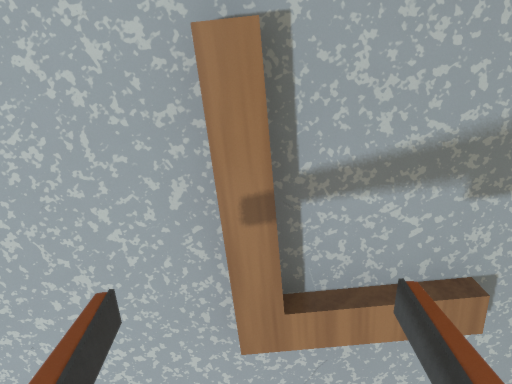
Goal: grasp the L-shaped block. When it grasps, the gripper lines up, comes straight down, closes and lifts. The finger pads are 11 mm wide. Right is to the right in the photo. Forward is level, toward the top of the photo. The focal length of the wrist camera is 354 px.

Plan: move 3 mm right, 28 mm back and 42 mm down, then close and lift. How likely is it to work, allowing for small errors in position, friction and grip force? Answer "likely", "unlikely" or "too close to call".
too close to call

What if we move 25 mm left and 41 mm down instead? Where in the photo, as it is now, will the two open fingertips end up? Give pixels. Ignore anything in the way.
(87, 230) and (285, 223)

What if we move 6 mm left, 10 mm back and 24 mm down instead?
(128, 280) and (344, 272)

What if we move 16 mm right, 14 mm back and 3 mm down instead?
(186, 339) and (440, 329)

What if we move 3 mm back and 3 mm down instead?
(124, 304) and (389, 295)

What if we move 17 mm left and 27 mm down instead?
(92, 250) and (312, 242)

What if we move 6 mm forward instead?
(115, 286) and (398, 276)

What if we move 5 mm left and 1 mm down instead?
(99, 303) and (373, 293)
